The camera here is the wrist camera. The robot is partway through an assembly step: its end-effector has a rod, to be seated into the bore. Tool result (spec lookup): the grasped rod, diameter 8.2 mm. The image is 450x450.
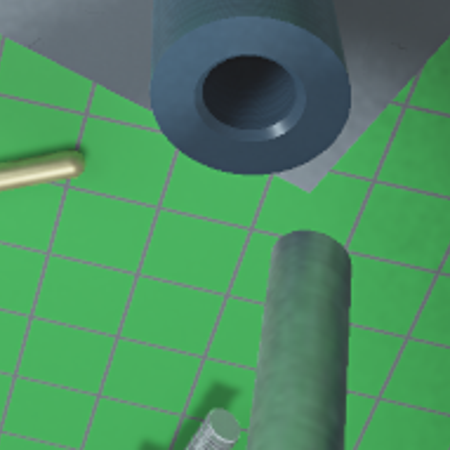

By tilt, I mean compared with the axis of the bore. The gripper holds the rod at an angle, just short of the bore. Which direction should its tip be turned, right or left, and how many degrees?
Left, 8 degrees
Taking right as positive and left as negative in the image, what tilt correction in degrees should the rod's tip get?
-8°
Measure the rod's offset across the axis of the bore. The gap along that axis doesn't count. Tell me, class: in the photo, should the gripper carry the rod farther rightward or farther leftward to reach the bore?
It should carry it farther leftward.
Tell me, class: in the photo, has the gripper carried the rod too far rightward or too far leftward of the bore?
It has carried it too far rightward.
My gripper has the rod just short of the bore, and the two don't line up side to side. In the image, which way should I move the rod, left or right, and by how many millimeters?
Left, 4.7 mm
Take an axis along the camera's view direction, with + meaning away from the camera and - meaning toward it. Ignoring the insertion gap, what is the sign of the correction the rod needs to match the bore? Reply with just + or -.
-
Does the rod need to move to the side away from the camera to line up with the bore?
No
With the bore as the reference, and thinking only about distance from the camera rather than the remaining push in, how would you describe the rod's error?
Further from the camera than the target
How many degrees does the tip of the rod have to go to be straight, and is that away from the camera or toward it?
5°, toward the camera
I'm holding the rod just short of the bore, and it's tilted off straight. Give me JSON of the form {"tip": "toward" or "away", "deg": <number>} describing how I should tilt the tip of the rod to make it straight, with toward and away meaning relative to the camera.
{"tip": "toward", "deg": 5}
